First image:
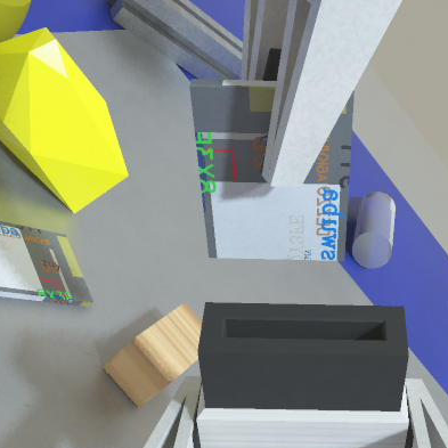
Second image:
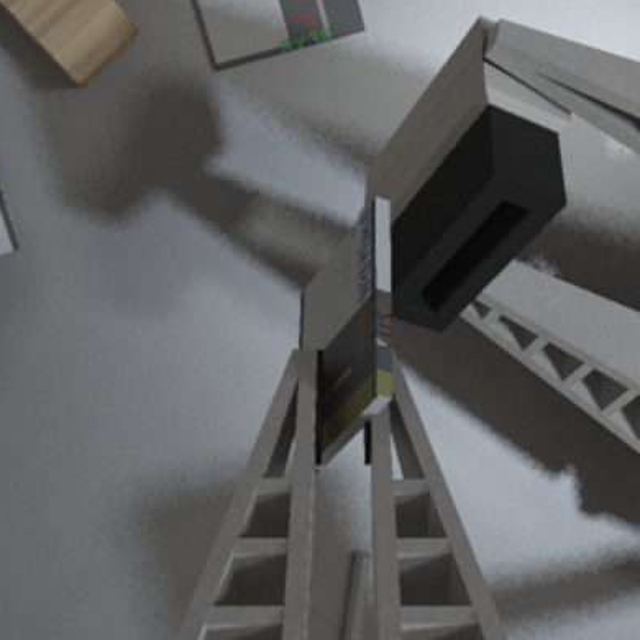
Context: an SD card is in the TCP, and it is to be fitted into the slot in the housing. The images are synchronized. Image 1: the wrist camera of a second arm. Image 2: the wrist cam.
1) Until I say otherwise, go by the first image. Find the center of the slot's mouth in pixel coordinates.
[304, 328]

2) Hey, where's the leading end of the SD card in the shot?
[277, 256]

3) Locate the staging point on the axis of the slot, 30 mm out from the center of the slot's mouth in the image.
[305, 166]

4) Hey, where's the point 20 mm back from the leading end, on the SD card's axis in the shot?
[274, 156]

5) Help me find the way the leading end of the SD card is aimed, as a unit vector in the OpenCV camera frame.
[-0.02, 0.65, 0.76]

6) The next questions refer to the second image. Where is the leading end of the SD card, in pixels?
[342, 249]

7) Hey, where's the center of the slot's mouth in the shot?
[465, 261]

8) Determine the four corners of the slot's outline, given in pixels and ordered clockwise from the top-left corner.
[502, 201], [529, 211], [433, 314], [408, 306]

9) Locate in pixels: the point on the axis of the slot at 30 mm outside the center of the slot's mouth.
[475, 438]

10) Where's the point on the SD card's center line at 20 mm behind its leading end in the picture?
[340, 365]

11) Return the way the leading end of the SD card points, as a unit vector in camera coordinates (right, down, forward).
[-0.01, -0.83, 0.56]

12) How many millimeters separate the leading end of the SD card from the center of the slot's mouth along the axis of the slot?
0.9 mm

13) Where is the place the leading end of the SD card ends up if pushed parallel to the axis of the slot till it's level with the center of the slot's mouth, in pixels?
[342, 244]

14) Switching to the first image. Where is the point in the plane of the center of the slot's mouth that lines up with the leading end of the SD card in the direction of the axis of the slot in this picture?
[277, 260]

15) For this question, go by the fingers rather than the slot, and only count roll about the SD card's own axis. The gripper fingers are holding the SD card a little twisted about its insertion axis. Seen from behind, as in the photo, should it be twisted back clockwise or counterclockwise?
Counterclockwise

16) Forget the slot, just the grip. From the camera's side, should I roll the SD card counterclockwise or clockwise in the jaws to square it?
counterclockwise

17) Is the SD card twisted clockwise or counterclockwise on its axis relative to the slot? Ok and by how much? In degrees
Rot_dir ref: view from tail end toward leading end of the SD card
0°

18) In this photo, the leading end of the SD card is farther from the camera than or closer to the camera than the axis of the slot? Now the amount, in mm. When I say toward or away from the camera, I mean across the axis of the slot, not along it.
17.6 mm farther

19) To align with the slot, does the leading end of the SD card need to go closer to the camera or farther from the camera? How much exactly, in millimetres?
17.6 mm closer

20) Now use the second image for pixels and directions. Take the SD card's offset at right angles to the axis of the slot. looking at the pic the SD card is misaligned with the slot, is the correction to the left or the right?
to the right

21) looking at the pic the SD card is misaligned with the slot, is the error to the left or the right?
to the left
